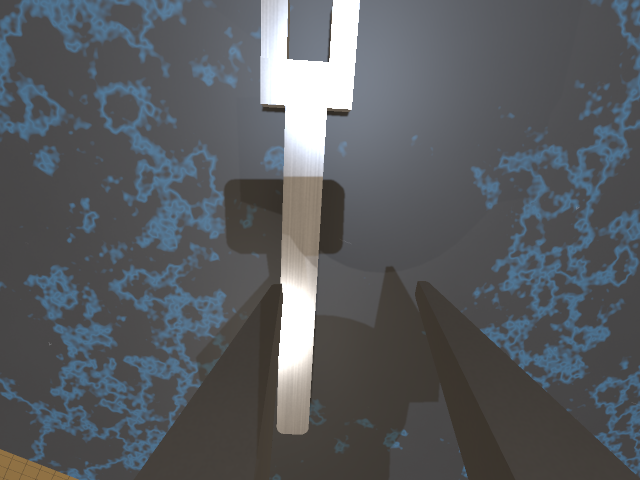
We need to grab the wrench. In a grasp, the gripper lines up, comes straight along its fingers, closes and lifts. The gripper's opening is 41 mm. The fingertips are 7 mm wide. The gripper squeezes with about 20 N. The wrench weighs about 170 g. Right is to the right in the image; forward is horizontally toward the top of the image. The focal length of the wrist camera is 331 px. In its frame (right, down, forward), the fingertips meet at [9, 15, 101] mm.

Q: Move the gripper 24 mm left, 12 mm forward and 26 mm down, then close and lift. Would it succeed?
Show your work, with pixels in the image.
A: Open fingertips: [223, 232] and [333, 230]
Their height above the table: 7 mm
Way in: clear.
The fingers overlap it by 3 mm from their tips.
Width at the pads: 13 mm
Once gripped, the pads press on it head-on.
Weight: about 170 g
Center of mass: [301, 230]
The pads can hold that.
Answer: Yes

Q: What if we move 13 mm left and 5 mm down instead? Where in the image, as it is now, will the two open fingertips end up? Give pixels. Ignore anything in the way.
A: [241, 284] and [370, 282]

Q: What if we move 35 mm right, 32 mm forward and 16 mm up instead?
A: [418, 192] and [591, 190]
